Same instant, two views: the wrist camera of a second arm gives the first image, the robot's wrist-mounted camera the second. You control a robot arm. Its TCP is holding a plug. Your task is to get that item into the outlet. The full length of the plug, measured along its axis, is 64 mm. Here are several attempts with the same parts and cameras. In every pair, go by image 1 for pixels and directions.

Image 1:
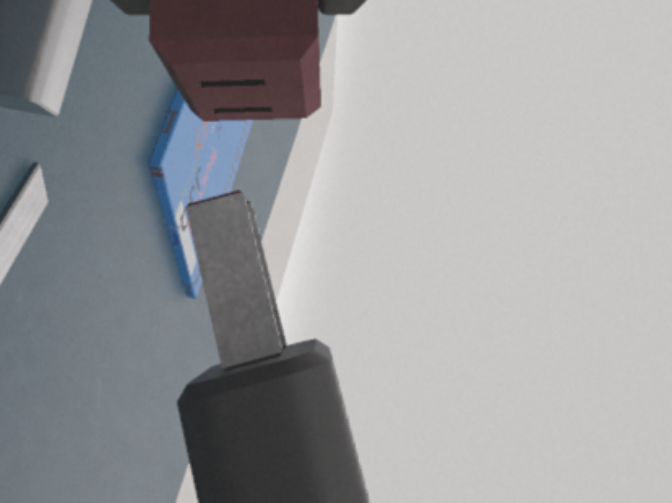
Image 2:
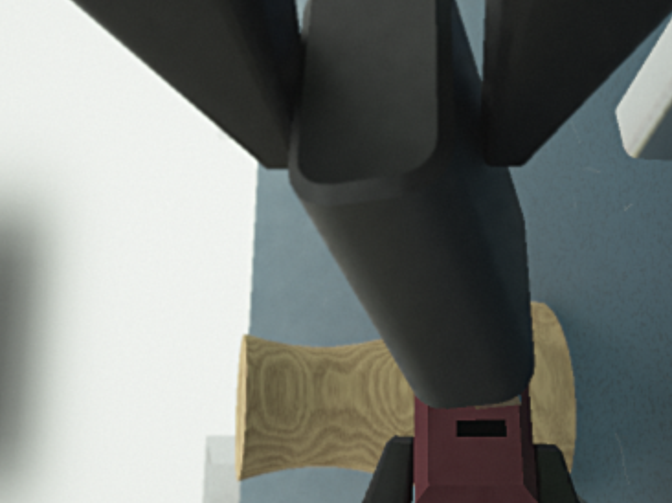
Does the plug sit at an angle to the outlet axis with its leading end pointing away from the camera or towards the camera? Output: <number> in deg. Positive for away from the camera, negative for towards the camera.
-2

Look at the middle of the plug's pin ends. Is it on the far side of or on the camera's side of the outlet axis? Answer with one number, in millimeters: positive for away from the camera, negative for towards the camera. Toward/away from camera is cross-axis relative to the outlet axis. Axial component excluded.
-0.8

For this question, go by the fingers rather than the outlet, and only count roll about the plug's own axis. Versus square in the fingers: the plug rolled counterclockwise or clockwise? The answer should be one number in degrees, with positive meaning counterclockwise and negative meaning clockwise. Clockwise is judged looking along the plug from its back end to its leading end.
0
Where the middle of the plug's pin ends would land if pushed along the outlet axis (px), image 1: (220,95)
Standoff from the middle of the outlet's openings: 12.4 mm

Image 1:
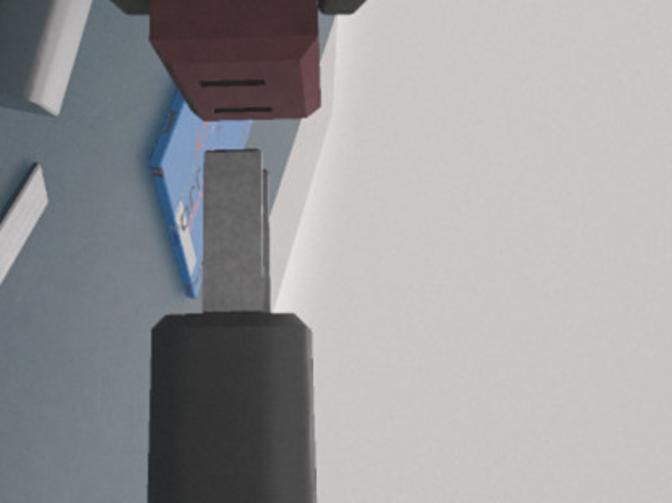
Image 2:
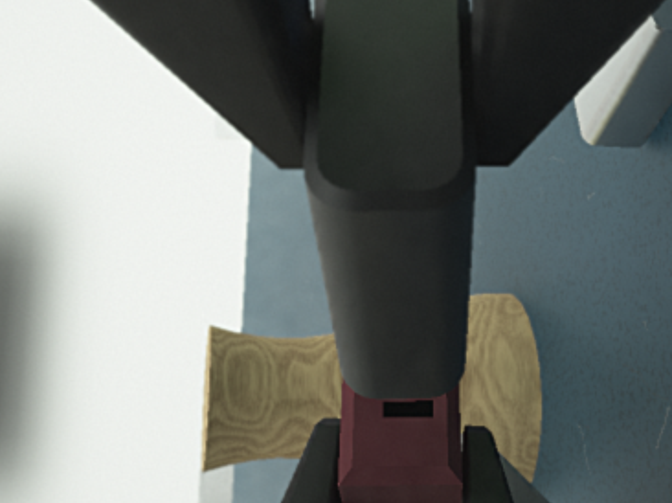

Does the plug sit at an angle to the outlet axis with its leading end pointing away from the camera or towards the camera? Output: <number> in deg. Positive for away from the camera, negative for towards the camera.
0

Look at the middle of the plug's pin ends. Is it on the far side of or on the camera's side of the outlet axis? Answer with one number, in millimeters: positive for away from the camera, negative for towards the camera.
0.0

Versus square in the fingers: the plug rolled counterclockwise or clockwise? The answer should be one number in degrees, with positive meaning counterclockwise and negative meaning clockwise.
0
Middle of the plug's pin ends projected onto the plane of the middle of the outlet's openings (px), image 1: (237,97)
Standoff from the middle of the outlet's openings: 7.6 mm

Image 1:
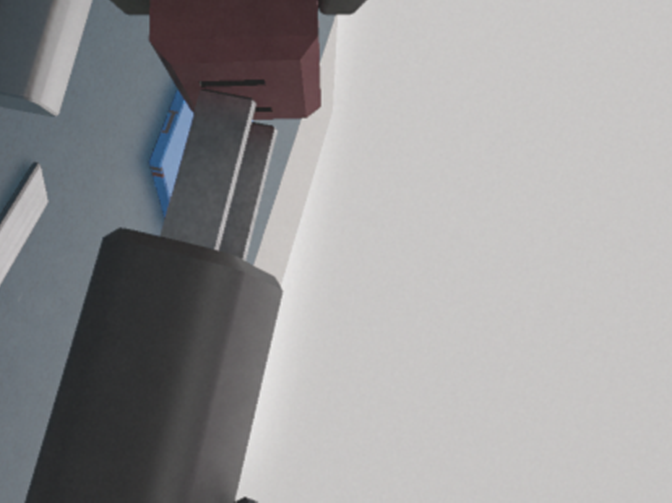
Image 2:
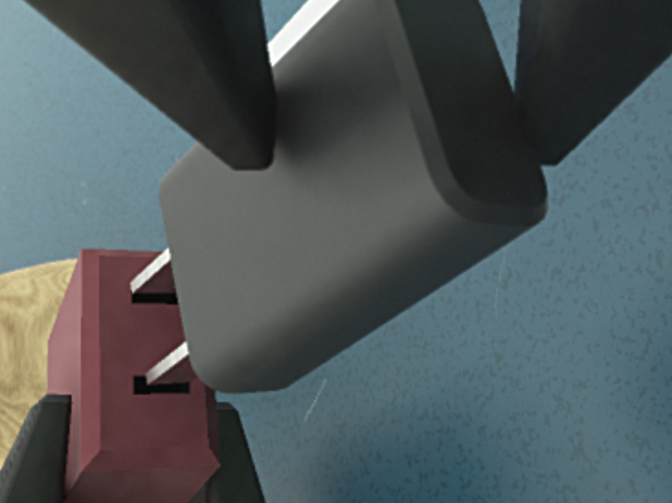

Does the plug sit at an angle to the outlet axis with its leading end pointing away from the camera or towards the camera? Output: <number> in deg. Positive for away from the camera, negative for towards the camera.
-2

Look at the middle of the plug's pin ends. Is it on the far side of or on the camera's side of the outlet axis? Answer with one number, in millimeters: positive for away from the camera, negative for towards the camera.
0.2

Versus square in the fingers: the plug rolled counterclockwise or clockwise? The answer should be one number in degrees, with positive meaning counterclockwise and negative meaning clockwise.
20
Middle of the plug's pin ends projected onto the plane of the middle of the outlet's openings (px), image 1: (241,97)
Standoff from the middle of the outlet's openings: 1.3 mm
